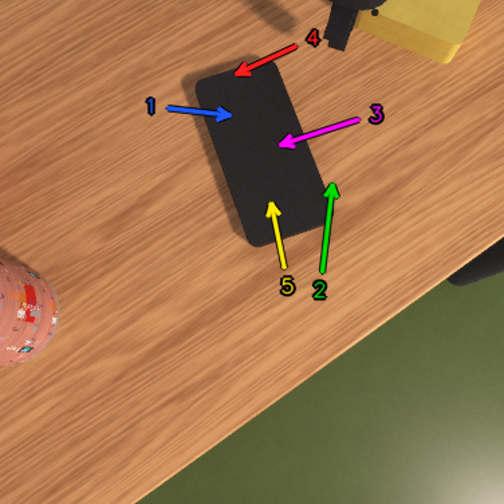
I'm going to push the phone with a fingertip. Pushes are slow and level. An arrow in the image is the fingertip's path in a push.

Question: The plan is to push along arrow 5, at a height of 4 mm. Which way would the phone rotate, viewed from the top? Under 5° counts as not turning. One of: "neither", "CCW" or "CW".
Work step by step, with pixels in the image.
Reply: The push goes from (284, 267) to (271, 204).
In the image, it goes mostly up.
The center of mass is at (262, 150).
The push's line passes through the center of mass.
Pushing up, through the center of mass, slides it with almost no turn.
Answer: neither
